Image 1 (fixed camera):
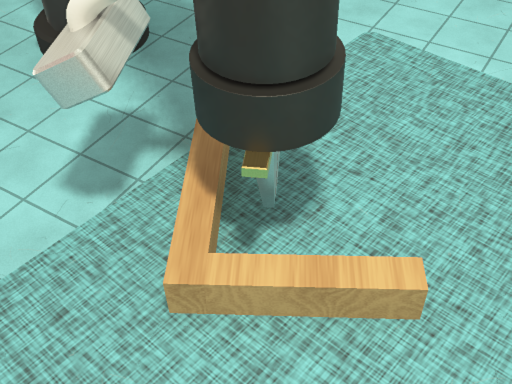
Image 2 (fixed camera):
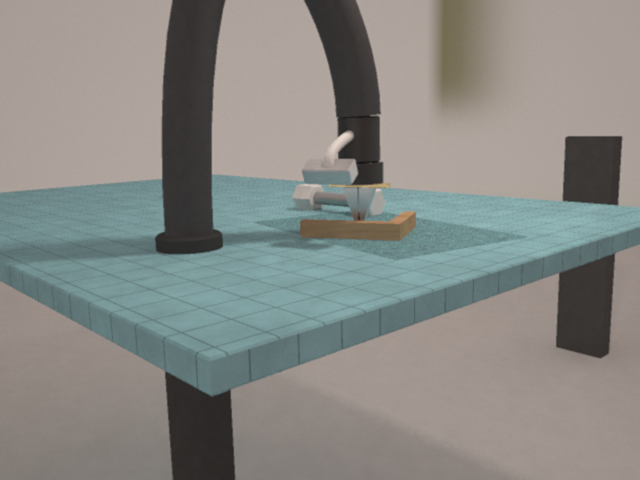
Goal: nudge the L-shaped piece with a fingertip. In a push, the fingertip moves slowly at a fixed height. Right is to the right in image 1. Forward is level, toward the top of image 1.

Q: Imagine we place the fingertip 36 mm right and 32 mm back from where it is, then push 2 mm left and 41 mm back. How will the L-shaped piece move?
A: It slides, and turns clockwise by about 15° (seen from above).
